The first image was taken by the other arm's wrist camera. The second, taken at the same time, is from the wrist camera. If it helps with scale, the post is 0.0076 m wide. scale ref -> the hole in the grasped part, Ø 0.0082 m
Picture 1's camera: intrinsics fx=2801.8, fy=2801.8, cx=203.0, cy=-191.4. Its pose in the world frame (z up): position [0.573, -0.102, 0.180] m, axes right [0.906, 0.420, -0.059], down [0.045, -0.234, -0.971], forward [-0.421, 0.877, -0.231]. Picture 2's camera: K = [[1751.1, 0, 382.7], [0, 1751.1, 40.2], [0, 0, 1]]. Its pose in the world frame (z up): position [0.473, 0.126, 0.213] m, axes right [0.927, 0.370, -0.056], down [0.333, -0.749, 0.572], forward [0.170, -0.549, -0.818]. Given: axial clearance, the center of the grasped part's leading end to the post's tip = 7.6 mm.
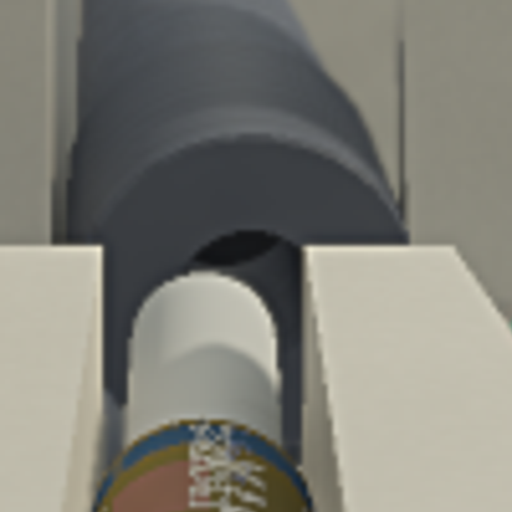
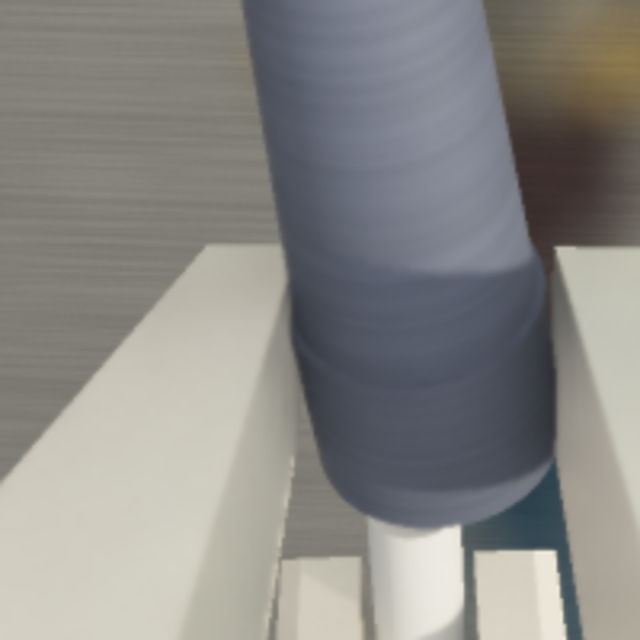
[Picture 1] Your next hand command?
Tilt the grasped part's tail end 5° right and 7° away from the camera, pivoting on its leading end. Move the grasped part 2.5 mm left. Then push it straight on.
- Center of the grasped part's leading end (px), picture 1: (248, 298)
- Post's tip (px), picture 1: (203, 343)
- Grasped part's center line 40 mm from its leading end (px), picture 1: (189, 51)
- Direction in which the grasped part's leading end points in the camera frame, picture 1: [0.09, 0.26, -0.96]
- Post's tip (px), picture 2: (412, 503)
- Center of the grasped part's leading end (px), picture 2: (439, 431)
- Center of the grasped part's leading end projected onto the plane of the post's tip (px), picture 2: (443, 502)
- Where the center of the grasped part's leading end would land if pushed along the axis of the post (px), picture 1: (250, 344)
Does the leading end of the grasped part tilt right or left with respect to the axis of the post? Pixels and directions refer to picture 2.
Right
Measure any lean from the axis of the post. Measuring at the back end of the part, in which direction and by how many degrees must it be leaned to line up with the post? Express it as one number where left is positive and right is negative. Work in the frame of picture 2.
-5°
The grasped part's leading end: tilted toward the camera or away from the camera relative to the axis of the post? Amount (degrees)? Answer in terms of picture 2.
Away, 7°
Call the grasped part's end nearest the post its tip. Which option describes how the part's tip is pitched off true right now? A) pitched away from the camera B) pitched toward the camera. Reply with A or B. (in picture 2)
A
